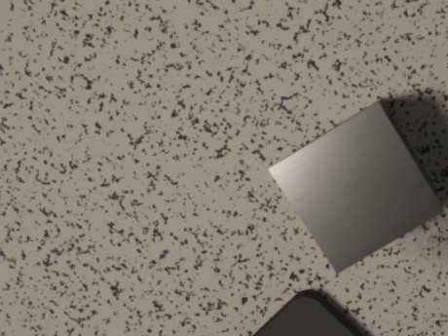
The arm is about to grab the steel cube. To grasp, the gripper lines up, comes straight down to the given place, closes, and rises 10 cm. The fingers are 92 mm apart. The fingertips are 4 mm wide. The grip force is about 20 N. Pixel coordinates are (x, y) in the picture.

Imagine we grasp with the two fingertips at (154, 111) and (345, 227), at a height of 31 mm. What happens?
A finger hits the steel cube on the way in.
